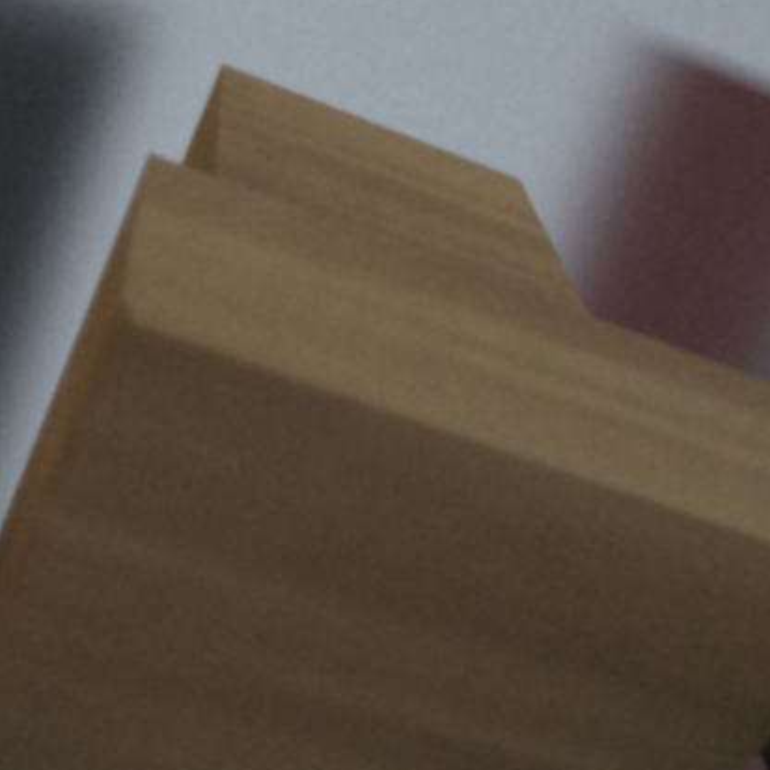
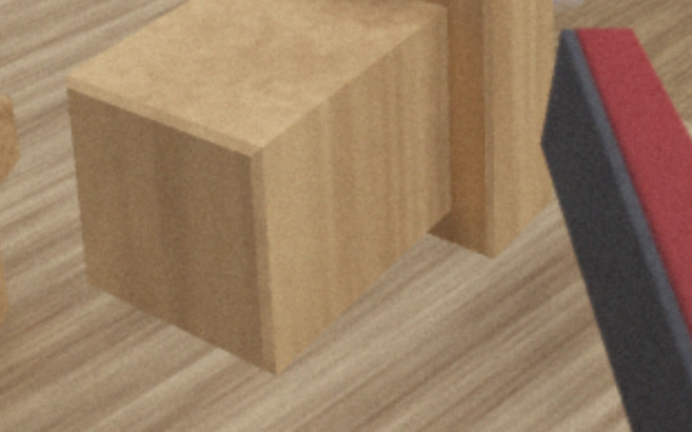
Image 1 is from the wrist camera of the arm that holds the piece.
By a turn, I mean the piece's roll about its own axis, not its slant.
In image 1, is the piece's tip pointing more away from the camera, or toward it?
Away
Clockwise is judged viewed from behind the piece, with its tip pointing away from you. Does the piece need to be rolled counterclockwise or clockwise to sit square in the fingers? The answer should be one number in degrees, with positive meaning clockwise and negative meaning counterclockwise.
-22
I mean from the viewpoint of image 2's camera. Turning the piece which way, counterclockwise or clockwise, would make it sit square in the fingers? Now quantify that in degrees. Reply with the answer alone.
Clockwise, 22°
